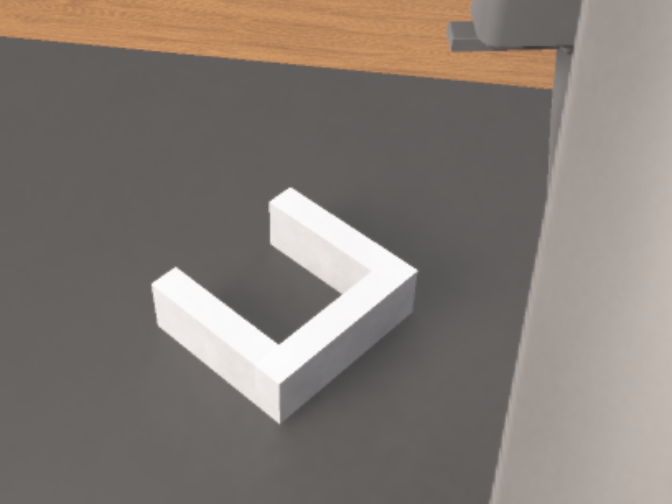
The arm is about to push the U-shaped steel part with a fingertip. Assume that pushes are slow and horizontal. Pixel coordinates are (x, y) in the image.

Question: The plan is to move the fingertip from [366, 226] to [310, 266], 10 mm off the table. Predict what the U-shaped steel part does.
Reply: It slides, and turns counterclockwise by about 10° (seen from above).
